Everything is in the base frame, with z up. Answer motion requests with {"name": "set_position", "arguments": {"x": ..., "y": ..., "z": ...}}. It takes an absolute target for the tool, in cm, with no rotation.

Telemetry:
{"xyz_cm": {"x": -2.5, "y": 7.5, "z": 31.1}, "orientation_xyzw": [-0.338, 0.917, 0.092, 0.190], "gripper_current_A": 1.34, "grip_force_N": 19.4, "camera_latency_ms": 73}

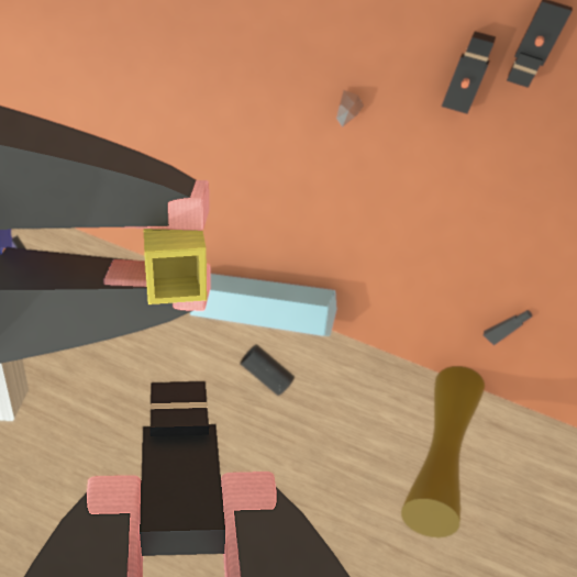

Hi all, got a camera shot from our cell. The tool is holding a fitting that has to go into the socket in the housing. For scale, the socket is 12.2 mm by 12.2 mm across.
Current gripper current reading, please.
1.34 A

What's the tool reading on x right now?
-2.5

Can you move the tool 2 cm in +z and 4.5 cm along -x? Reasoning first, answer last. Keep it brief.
Now at {"x": -2.5, "y": 7.5, "z": 31.1}
Move by {"x": -4.5, "y": 0.0, "z": 2.0}
x: -2.5 - 4.5 = -7.0
y: 7.5 + 0.0 = 7.5
z: 31.1 + 2.0 = 33.1
Answer: {"name": "set_position", "arguments": {"x": -7.0, "y": 7.5, "z": 33.1}}
